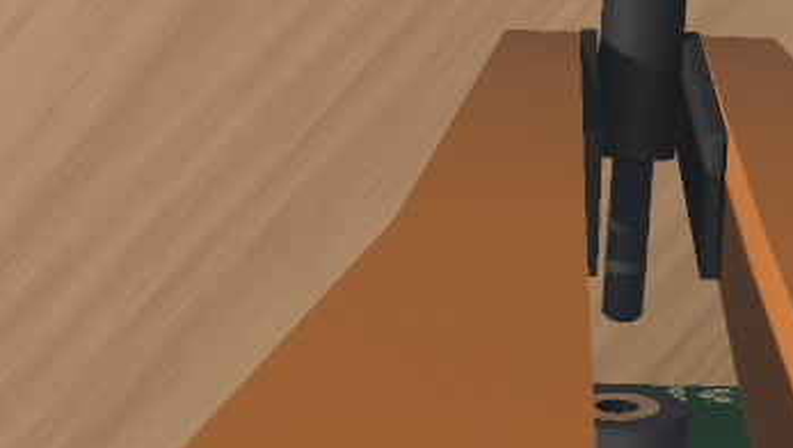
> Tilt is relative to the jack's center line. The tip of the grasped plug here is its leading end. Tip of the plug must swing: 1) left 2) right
2
